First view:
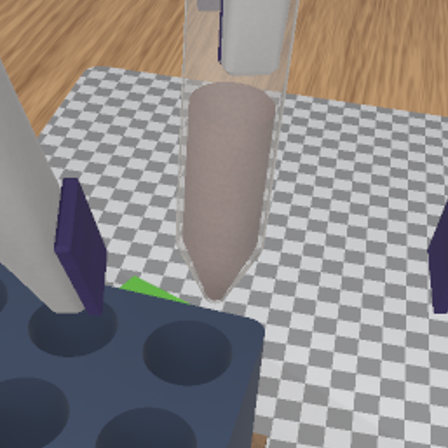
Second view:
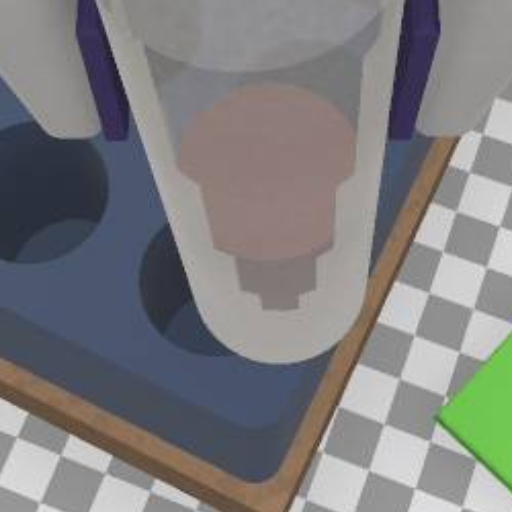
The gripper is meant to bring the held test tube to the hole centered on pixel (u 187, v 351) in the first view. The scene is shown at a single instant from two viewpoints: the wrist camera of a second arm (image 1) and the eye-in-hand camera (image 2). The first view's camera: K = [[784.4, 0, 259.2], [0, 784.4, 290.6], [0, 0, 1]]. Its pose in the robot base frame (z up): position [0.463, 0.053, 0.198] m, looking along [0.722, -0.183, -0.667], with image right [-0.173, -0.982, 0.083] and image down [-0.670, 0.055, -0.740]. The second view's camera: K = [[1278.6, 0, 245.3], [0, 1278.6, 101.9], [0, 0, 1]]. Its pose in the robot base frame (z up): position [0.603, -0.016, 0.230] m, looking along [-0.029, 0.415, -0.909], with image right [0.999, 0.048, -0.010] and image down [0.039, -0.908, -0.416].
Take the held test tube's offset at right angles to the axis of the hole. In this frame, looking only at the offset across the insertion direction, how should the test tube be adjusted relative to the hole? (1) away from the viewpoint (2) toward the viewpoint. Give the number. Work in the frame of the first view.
2
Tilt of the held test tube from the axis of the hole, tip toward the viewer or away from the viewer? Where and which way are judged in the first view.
Away
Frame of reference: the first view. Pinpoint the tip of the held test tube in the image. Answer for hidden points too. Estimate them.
(214, 296)
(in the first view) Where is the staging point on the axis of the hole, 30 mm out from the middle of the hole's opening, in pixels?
(190, 258)
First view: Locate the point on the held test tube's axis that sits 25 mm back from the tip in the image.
(221, 218)
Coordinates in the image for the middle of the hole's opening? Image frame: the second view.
(217, 278)
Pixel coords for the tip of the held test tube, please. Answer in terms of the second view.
(282, 316)
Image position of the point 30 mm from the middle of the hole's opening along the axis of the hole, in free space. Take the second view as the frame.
(209, 205)
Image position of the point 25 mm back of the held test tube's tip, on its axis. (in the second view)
(277, 261)
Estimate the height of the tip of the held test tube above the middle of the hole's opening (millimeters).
9.4
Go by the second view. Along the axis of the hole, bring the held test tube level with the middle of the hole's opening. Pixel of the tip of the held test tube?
(281, 334)
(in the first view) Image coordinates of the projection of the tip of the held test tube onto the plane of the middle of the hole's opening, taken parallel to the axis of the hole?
(213, 323)
